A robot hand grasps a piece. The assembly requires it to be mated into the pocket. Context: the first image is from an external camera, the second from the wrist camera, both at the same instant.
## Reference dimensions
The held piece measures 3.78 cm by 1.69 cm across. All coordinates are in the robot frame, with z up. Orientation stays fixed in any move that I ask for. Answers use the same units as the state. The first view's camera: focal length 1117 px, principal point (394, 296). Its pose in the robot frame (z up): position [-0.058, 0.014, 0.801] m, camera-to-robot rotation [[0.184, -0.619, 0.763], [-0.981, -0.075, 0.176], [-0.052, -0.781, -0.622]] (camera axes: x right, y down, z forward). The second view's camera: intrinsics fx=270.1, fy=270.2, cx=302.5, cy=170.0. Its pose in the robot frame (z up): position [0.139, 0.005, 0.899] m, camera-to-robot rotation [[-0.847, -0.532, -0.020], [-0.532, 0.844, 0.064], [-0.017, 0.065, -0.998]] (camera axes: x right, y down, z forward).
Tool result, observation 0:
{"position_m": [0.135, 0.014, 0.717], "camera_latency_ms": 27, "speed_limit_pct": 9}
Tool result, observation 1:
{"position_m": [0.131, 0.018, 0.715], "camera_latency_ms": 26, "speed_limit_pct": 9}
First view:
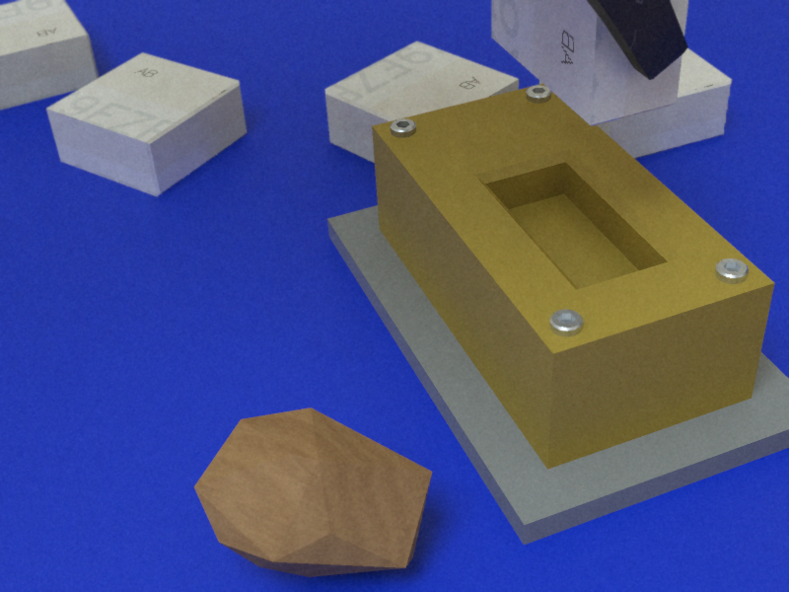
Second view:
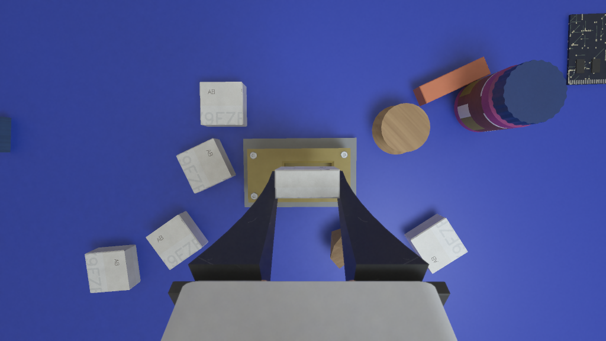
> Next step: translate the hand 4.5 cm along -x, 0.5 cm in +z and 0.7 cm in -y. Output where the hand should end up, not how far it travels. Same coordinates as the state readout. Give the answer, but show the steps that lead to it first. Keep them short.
Now at [0.131, 0.018, 0.715]
Move by [-0.045, -0.007, 0.005]
x: 0.131 - 0.045 = 0.086
y: 0.018 - 0.007 = 0.011
z: 0.715 + 0.005 = 0.720
Answer: [0.086, 0.011, 0.720]

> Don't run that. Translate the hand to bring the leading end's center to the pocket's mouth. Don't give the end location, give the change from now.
[0.000, 0.000, -0.031]
